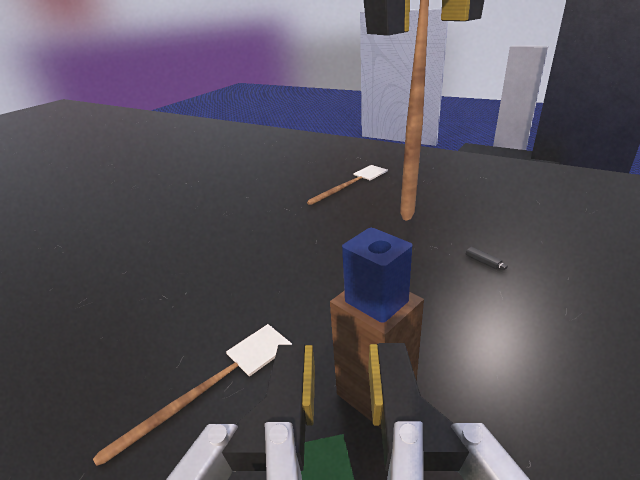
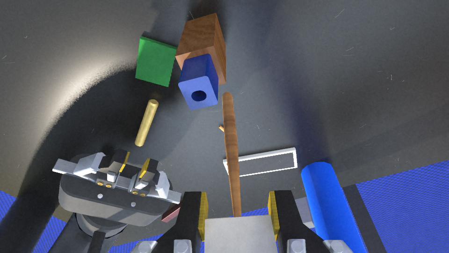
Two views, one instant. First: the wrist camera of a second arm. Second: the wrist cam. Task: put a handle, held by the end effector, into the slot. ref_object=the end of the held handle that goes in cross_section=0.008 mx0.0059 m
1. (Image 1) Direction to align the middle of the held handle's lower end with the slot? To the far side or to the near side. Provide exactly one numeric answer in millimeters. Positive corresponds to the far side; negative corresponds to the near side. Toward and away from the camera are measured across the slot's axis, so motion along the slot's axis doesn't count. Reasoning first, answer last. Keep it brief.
Image 1: leading end at (406, 218), slot at (379, 247)
Image 2: leading end at (226, 93), slot at (198, 96)
Let g be the gap along the axis, d the offset away from image 1's camera, and s the offset to the right in image 1
s ≈ 13.2 mm
In image 1 it looks 15.2 mm out along the axis: 0.83 g + 0.55 d - 0.02 s = 15.2
In image 2 it looks -4.6 mm out along the axis: 0.59 g - 0.71 d + 0.39 s = -4.6
Solving: g = 6.1 mm, d = 18.8 mm
=> -18.8
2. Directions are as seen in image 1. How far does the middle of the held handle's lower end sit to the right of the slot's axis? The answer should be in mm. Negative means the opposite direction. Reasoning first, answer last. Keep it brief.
Leading end at (406, 218), slot at (379, 247)
Gap along the axis ≈ 6.0 mm
Pushed straight in, it lands at (406, 228)
Its miss has a component of 26.0 px right
Scale that way ≈ 1.97 px/mm
Offset = 26.0 / 1.97 = 13.2 mm
=> 13.2
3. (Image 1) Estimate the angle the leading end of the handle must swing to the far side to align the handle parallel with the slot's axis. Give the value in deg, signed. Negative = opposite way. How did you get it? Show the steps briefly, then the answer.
If it were straight, the handle would be seen about 60° from end-on
It's seen about 62° from end-on
Its back end leans 62 - 60 = 2° to the far side, so its leading end points to the near side
=> 2
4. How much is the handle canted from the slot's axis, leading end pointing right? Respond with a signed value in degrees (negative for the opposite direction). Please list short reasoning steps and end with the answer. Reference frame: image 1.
Leading end at (406, 218)
50 mm back along its center line: (414, 122)
If it were straight, that would be at (411, 123)
The difference has a component of 2.9 px right
At about 2.23 px/mm, that's 2.9 / 2.23 = 1.3 mm
Its back end leans asin(1.3 / 50) = 1° that way, so its leading end points left
=> -1
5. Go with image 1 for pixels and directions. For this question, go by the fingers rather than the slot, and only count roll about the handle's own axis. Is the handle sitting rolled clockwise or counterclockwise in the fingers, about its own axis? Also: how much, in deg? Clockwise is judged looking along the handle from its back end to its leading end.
0 deg
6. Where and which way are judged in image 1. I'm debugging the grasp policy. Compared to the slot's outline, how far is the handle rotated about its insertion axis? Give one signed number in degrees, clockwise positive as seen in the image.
13°
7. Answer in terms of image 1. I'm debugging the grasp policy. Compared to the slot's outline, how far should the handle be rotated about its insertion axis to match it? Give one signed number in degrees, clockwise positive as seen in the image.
-13°
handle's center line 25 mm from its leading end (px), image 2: (228, 114)
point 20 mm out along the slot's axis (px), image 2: (196, 111)
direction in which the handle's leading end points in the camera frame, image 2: [-0.04, -0.67, 0.74]
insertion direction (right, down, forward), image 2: [0.00, -0.68, 0.74]
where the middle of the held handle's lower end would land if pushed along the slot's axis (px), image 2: (226, 89)
